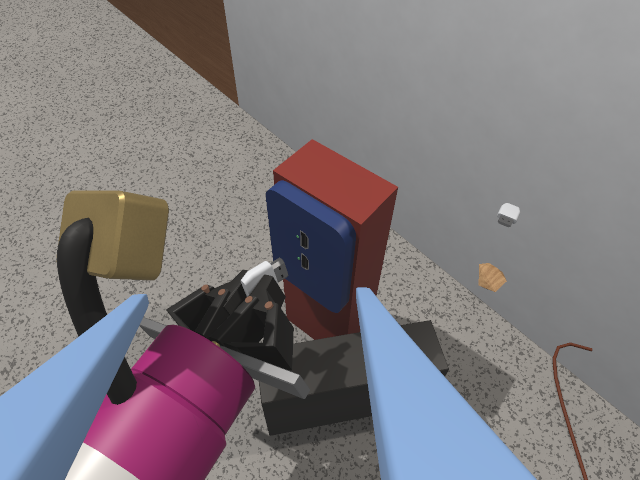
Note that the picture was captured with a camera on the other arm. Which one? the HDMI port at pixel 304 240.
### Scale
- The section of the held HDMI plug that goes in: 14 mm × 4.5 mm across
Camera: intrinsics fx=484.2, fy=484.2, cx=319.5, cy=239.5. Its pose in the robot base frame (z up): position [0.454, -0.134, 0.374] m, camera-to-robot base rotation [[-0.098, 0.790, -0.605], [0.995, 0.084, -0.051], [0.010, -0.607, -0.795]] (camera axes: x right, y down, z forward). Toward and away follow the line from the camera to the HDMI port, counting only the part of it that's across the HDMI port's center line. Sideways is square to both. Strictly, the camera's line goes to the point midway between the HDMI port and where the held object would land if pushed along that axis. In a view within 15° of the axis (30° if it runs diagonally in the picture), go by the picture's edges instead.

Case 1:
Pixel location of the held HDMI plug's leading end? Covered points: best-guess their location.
(284, 267)

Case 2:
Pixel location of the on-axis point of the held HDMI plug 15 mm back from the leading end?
(264, 279)

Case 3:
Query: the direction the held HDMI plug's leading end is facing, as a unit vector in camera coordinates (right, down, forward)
[0.78, -0.47, 0.41]

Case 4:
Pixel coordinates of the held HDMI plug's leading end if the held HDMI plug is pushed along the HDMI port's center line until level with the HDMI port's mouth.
(304, 248)

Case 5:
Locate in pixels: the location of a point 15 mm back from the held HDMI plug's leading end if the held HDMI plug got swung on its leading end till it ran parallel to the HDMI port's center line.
(268, 283)

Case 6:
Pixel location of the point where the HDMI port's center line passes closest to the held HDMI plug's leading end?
(284, 259)

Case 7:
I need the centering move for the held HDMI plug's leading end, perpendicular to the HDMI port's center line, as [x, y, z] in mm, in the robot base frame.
[0.2, 0.3, 8.8]

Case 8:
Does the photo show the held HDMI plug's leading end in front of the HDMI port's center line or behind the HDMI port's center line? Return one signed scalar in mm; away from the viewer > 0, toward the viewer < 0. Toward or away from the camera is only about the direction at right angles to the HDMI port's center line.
8.0

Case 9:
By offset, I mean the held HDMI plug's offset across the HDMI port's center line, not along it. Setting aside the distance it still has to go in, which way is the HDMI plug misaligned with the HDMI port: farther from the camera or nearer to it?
Farther

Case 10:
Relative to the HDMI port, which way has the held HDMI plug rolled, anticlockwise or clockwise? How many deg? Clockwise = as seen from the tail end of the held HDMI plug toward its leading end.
23° anticlockwise

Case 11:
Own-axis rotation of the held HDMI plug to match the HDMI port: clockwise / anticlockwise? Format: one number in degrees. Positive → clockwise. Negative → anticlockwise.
23

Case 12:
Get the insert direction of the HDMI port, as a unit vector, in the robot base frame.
[-0.83, 0.55, 0.00]

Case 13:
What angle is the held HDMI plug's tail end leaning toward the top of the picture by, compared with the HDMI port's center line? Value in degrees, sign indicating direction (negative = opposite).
12

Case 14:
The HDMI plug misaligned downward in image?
Yes

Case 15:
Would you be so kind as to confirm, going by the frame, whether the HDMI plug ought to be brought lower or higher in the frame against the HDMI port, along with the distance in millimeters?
Higher, 3.6 mm

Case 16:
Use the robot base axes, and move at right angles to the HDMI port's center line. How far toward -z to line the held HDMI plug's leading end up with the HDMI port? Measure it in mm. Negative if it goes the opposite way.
-8.8
